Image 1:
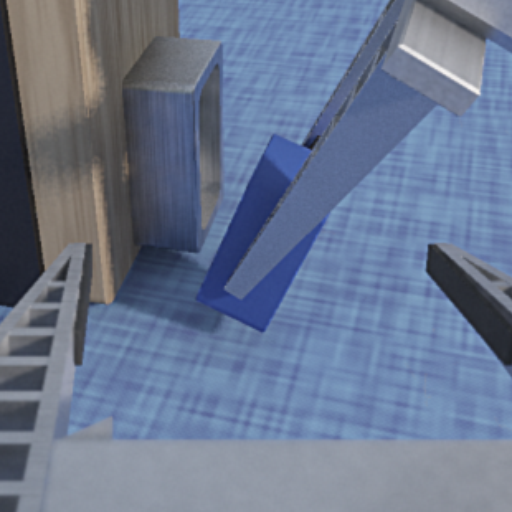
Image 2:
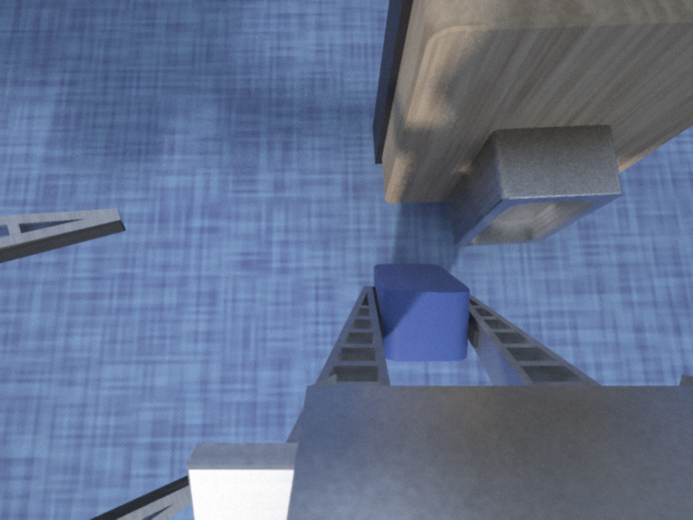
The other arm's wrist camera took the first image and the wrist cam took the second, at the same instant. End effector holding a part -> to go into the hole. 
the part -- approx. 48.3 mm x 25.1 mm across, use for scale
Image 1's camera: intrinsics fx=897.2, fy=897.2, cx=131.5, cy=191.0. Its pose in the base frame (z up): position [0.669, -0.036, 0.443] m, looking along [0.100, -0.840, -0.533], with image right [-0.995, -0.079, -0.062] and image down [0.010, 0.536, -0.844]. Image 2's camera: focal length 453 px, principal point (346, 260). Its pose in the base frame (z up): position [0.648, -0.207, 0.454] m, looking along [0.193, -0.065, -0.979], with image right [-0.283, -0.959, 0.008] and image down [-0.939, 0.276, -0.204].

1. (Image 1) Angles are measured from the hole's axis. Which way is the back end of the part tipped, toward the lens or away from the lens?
Away from the lens
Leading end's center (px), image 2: (415, 275)
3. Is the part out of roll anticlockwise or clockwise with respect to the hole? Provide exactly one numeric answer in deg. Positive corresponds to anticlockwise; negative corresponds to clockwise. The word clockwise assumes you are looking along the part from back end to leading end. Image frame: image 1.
0
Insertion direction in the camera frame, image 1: [-0.95, -0.12, 0.29]
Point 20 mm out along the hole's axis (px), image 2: (532, 282)
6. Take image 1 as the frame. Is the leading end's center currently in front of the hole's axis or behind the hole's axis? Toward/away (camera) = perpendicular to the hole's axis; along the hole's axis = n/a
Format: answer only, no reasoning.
In front
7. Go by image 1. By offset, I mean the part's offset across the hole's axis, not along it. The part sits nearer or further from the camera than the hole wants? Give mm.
Nearer, 34.0 mm.
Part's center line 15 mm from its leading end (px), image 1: (284, 242)
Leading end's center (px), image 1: (233, 218)
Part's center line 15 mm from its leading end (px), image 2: (414, 319)
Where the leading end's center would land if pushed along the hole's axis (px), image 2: (411, 228)
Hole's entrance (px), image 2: (524, 225)
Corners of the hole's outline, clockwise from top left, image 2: (467, 243), (513, 203), (601, 199), (532, 240)
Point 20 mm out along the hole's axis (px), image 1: (274, 154)
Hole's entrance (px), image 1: (210, 148)
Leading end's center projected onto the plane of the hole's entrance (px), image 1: (176, 211)
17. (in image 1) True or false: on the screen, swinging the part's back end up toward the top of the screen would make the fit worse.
False
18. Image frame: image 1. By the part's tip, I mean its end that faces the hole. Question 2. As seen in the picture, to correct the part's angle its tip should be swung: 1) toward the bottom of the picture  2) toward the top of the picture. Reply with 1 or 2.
1
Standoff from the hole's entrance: 1.58 cm
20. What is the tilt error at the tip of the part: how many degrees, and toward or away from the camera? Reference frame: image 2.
19° toward the camera
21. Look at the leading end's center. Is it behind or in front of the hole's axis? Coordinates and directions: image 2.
In front
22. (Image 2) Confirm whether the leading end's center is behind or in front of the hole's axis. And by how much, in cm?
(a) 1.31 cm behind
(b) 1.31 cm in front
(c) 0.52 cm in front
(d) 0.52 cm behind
b
